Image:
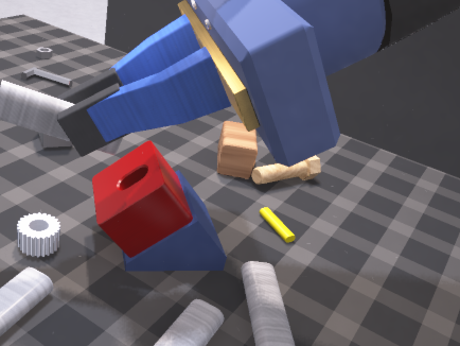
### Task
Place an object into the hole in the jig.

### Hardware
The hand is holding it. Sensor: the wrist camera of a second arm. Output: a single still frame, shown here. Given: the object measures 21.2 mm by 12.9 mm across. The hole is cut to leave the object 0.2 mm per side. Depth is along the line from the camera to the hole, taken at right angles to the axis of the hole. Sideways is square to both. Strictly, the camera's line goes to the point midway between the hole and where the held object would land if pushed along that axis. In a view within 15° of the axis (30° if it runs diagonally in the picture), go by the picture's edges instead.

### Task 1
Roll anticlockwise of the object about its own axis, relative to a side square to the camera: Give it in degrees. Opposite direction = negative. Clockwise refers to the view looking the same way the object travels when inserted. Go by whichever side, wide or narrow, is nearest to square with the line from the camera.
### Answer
-25
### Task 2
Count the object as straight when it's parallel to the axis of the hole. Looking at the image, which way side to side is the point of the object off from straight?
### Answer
Right
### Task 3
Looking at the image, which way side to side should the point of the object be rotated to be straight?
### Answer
Left
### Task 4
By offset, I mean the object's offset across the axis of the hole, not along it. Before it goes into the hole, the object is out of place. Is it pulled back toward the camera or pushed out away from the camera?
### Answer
Pulled back
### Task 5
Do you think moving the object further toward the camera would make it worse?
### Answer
Yes
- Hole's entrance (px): (132, 177)
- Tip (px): (119, 138)
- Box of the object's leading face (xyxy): [113, 121, 126, 155]
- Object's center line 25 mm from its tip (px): (77, 125)
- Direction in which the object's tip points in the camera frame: [0.92, 0.25, 0.31]
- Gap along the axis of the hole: 29 mm
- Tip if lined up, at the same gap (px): (105, 144)
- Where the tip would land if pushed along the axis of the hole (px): (146, 172)
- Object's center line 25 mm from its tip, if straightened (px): (93, 105)
